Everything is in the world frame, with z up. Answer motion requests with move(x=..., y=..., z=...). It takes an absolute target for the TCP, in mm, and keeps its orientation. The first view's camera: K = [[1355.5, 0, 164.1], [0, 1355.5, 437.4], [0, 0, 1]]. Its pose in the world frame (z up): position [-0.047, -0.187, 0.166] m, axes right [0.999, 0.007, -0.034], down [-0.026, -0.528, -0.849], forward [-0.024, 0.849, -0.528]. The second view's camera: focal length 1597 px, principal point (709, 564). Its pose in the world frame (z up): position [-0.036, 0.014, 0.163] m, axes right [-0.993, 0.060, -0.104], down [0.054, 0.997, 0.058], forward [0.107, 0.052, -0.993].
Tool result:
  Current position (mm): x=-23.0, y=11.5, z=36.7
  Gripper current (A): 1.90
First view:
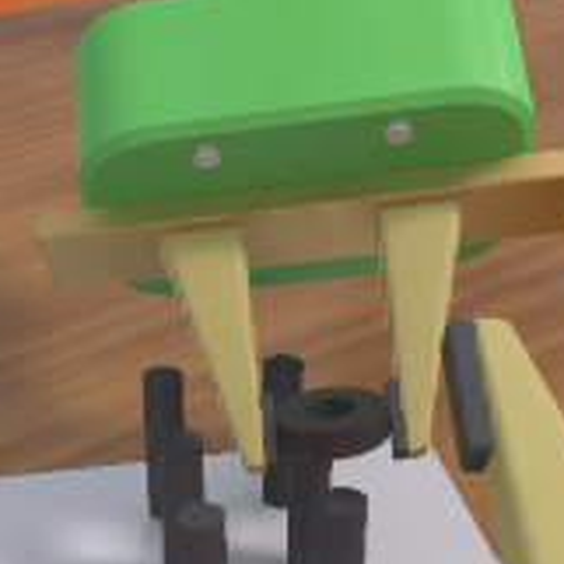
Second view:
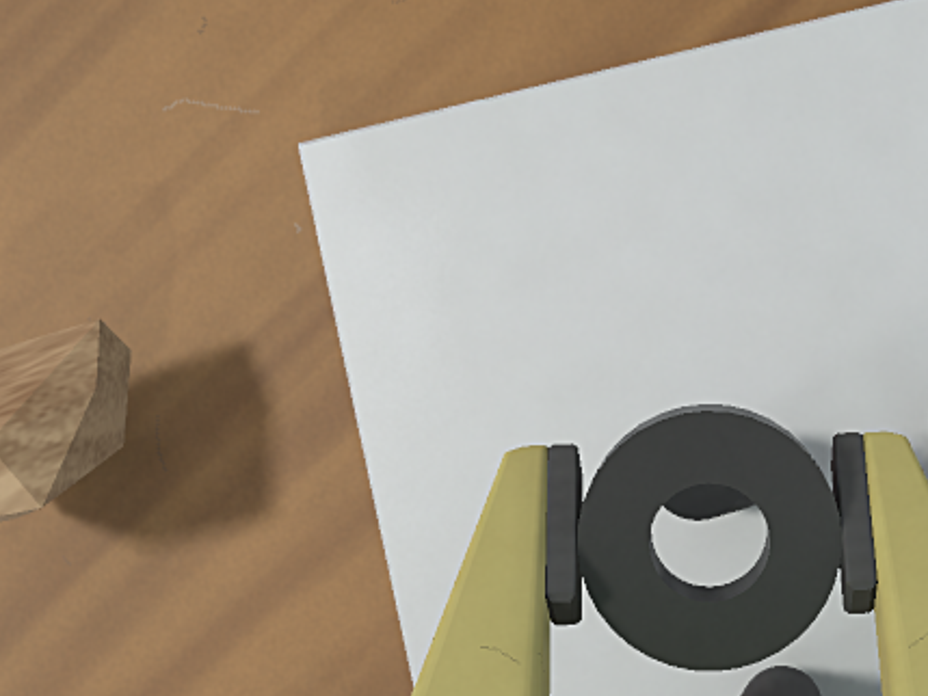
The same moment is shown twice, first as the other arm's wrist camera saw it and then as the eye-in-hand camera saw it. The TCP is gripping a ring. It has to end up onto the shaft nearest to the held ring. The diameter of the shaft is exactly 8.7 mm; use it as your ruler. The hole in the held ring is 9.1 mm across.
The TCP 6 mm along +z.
move(x=-23.0, y=11.5, z=42.7)
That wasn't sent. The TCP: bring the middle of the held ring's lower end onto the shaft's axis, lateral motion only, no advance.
move(x=-21.2, y=6.6, z=36.7)
